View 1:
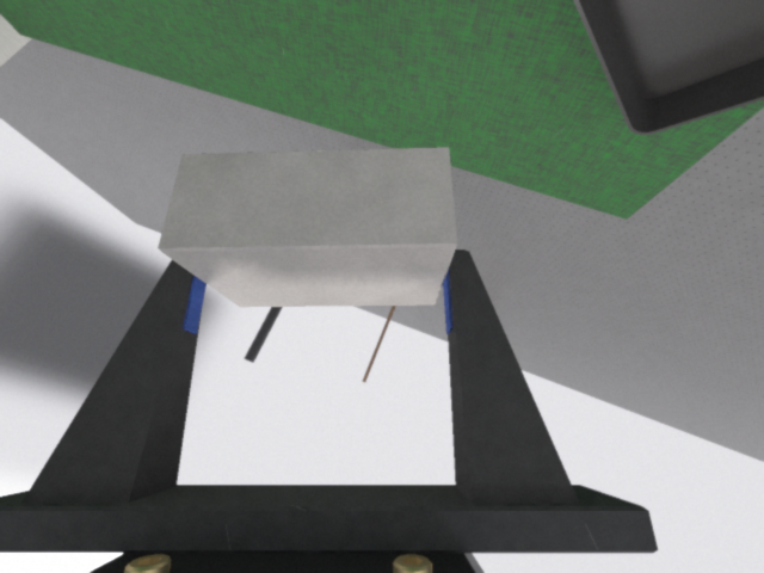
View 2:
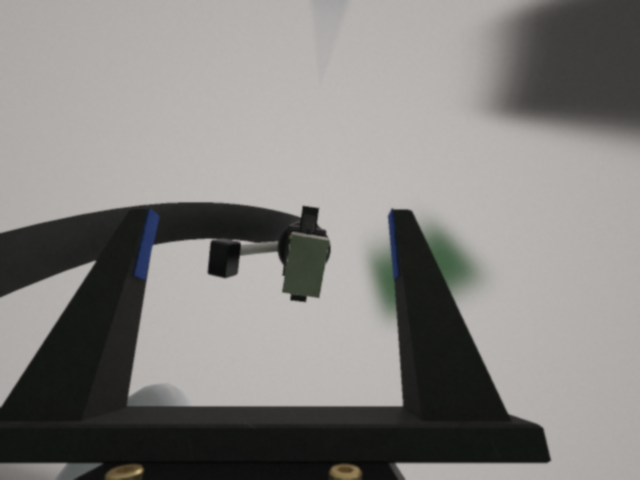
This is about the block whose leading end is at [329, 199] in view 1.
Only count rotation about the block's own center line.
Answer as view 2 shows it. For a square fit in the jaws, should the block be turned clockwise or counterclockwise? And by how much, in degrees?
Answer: counterclockwise, 2°
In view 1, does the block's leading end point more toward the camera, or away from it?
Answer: away
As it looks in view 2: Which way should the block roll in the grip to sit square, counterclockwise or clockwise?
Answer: counterclockwise
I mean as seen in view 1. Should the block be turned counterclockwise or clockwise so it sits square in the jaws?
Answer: clockwise
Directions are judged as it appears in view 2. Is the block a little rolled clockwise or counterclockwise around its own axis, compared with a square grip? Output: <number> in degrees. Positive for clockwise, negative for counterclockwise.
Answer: 2
